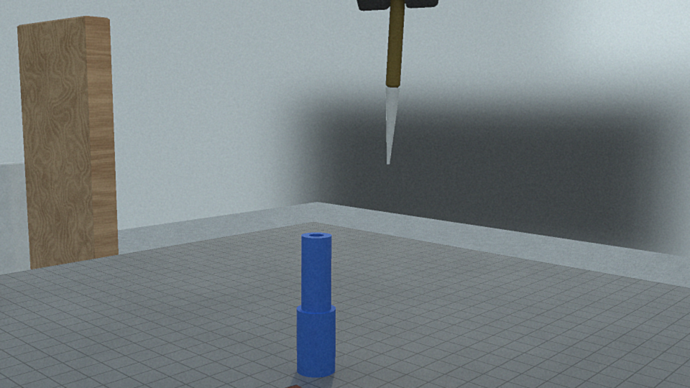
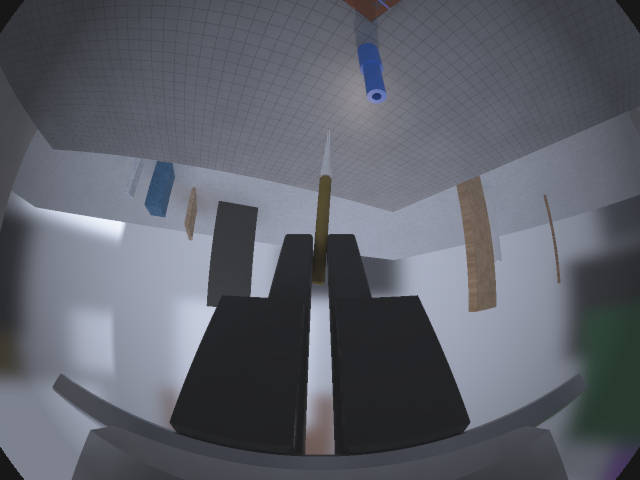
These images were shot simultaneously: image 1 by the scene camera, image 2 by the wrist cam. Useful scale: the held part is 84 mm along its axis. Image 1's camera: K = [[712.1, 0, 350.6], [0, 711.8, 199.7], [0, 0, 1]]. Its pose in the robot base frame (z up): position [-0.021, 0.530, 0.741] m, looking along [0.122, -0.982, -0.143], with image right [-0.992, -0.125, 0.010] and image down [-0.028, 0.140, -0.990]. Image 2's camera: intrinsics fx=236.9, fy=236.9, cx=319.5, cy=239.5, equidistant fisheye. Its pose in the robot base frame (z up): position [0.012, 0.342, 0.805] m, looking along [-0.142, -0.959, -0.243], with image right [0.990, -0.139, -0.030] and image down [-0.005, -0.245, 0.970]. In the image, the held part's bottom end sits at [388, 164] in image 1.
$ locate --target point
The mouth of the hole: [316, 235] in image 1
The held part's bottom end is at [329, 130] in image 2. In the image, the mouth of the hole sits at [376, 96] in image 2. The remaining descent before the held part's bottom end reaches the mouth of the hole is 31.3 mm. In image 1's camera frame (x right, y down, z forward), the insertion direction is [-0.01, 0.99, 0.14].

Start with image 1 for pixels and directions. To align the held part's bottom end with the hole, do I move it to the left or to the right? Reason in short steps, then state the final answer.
Tip at [388, 164], hole at [316, 235]
Gap along the axis ≈ 31.3 mm
Pushed straight in, it lands at [386, 238]
Its miss has a component of 70.5 px to the right
Scale that way ≈ 2.37 px/mm
Offset = 70.5 / 2.37 = 29.7 mm
=> left
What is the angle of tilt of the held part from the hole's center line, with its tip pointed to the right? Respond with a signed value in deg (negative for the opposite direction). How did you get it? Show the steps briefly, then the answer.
Tip at [388, 164]
50 mm back along its center line: [395, 40]
If it were straight, that would be at [390, 40]
The difference has a component of 5.0 px to the right
At about 2.49 px/mm, that's 5.0 / 2.49 = 2.0 mm
Its tail end leans asin(2.0 / 50) = 2° that way, so its tip points to the left
=> -2
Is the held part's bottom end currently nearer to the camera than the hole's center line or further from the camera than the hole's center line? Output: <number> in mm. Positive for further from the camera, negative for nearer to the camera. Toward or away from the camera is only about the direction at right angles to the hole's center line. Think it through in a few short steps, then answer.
Image 1: tip at [388, 164], hole at [316, 235]
Image 2: tip at [329, 130], hole at [376, 96]
Let g be the gap along the axis, d the offset away from image 1's camera, and s the offset to the right in image 1
s ≈ 29.8 mm
In image 1 it looks 29.3 mm out along the axis: 0.98 g + 0.19 d - 0.01 s = 29.3
In image 2 it looks 15.5 mm out along the axis: 0.67 g + 0.75 d - 0.03 s = 15.5
Solving: g = 31.4 mm, d = -6.2 mm
=> -6.2
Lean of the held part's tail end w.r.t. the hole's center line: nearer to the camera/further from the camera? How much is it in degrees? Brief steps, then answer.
If it were straight, the held part would be seen about 85° from end-on
It's seen about 84° from end-on
Its tail end leans 85 - 84 = 1° nearer to the camera, so its tip points further from the camera
=> nearer, 1°
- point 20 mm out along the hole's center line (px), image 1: [316, 188]
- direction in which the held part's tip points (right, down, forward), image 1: [-0.05, 0.99, 0.16]
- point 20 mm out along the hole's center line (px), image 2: [380, 117]
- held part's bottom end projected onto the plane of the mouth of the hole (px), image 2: [329, 95]
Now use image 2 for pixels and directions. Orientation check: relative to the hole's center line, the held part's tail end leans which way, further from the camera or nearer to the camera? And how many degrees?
nearer, 1°
